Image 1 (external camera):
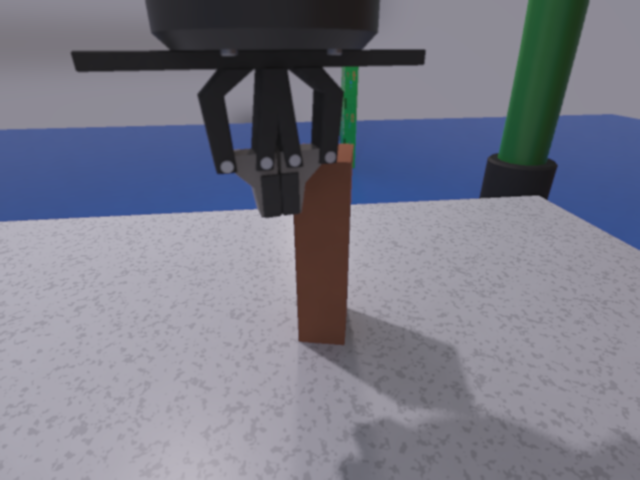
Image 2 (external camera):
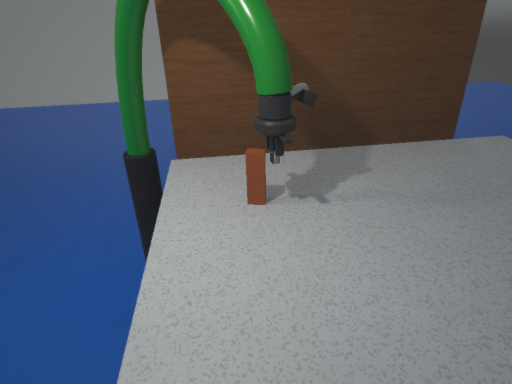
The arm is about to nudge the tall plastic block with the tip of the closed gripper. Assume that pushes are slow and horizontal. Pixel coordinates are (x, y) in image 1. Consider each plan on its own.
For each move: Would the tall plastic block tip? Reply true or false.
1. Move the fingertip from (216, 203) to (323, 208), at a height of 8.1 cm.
true
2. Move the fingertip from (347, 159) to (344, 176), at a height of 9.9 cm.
true
